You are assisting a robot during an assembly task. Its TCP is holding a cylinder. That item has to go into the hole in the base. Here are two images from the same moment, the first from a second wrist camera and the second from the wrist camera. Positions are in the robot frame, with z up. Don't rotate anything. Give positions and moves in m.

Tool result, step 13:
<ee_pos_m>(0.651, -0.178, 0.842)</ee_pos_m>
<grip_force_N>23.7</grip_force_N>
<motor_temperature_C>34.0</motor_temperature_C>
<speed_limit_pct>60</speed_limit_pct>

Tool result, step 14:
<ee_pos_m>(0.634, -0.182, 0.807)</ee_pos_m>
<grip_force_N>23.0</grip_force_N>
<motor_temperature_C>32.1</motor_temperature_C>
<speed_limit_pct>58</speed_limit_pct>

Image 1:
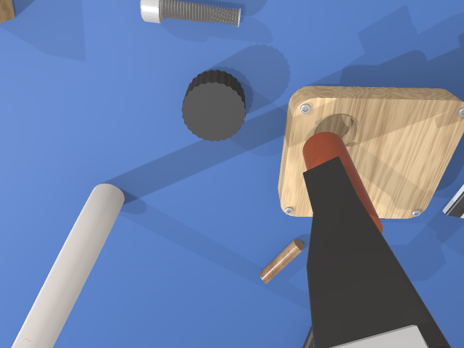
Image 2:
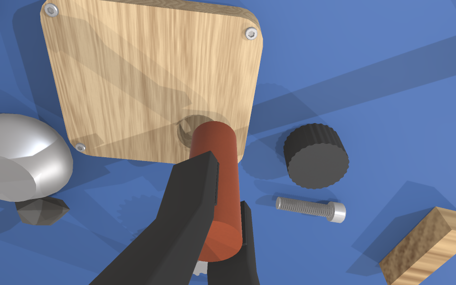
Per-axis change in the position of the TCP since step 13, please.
(-0.017, -0.004, -0.035)

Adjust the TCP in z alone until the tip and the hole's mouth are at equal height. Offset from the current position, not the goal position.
(0.000, 0.000, -0.008)
